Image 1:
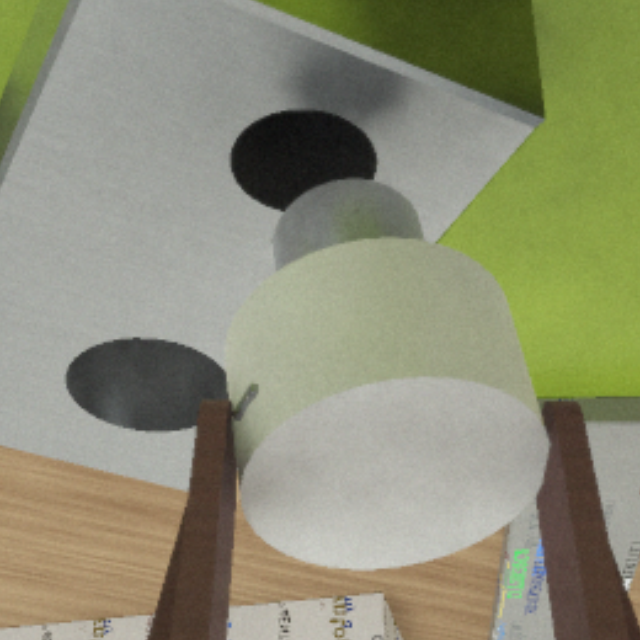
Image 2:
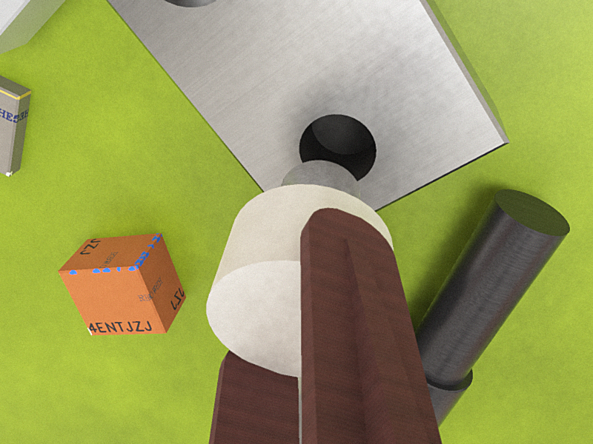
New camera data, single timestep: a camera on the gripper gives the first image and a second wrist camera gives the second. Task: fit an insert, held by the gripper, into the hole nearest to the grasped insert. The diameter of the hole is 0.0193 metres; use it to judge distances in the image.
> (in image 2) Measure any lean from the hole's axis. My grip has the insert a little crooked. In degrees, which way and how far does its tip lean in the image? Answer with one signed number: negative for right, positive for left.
4°

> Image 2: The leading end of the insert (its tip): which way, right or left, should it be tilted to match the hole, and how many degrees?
Right, 4°

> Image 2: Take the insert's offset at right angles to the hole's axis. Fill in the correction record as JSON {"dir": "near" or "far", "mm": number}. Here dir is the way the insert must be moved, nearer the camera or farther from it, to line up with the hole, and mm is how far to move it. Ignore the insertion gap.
{"dir": "near", "mm": 5.4}

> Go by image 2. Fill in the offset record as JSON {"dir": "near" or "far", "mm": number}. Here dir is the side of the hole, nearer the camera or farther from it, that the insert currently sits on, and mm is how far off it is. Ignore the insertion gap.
{"dir": "far", "mm": 5.4}

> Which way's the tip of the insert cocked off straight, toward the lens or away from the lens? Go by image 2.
Toward

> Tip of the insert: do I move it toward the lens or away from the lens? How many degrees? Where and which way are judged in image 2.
Away from the lens, 9°
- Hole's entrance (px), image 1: (303, 164)
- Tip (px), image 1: (345, 233)
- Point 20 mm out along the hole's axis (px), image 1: (301, 283)
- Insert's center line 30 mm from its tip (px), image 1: (382, 416)
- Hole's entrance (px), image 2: (337, 151)
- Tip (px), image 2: (320, 191)
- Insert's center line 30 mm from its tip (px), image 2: (304, 287)
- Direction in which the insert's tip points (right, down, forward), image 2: [0.14, -0.66, 0.74]
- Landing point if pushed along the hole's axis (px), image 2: (327, 168)
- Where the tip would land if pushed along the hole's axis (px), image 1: (345, 162)

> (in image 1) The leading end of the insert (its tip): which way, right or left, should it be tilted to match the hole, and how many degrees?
Right, 8°

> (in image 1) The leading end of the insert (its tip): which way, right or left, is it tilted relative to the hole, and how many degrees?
Left, 8°

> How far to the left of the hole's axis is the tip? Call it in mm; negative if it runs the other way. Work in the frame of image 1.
-5.5

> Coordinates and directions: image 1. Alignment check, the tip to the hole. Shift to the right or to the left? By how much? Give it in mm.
Left, 5.5 mm
